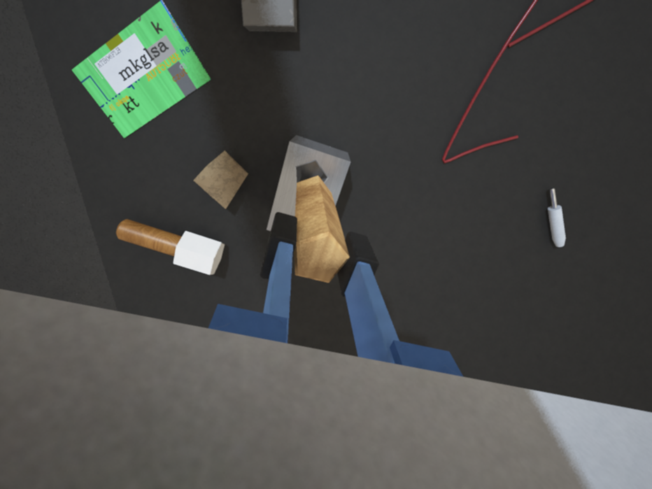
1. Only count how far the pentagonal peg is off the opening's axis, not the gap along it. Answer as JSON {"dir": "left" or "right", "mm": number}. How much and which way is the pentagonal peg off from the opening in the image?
{"dir": "right", "mm": 3}

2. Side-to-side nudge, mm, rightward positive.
-3 mm

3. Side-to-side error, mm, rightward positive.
3 mm

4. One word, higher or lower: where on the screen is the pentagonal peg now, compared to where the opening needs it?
lower

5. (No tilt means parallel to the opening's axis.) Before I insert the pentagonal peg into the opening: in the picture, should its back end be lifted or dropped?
Lifted

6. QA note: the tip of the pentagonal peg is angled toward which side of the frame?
Left

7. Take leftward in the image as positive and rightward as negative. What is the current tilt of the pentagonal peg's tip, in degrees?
5°

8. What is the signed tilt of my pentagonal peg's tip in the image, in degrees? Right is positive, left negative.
-5°
